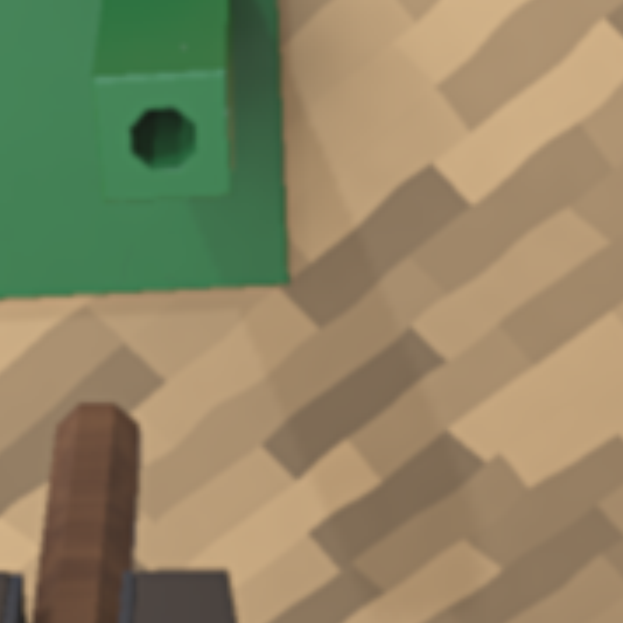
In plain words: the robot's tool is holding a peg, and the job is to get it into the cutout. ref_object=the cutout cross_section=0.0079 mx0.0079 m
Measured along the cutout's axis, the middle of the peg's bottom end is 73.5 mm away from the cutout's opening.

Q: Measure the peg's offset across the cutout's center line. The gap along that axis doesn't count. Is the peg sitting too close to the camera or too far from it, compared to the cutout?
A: Too close
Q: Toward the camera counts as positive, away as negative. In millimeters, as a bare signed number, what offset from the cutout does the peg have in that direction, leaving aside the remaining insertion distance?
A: 3.1
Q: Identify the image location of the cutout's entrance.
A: [163, 139]
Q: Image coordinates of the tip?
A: [99, 437]
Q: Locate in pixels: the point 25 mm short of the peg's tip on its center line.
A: [83, 599]
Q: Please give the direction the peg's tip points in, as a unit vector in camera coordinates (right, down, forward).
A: [0.02, -0.62, 0.79]
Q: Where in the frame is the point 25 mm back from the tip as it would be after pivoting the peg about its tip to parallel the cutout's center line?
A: [83, 599]
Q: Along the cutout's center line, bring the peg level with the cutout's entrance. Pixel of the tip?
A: [131, 112]
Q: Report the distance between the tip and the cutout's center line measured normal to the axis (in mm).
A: 5.2 mm
